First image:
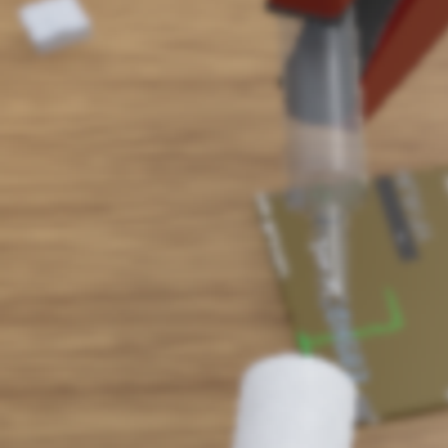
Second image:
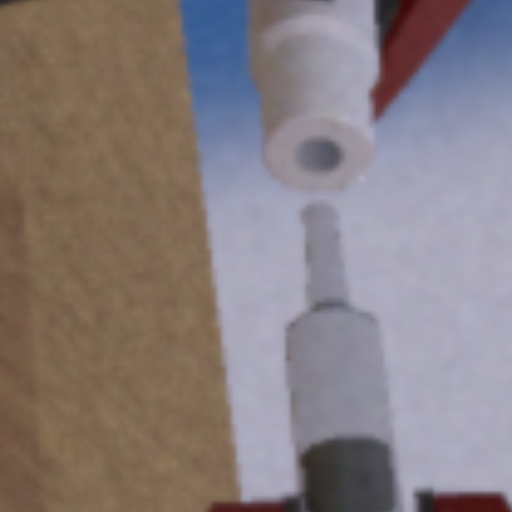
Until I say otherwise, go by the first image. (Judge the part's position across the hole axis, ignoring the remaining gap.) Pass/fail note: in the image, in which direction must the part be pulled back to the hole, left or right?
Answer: Left

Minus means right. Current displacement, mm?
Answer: -3 mm

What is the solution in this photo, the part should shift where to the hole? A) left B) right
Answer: A

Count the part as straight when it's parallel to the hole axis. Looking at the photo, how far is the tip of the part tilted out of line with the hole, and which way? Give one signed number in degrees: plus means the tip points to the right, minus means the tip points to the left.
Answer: 8.3°

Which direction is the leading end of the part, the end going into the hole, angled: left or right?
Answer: right

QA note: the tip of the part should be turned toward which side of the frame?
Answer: Left
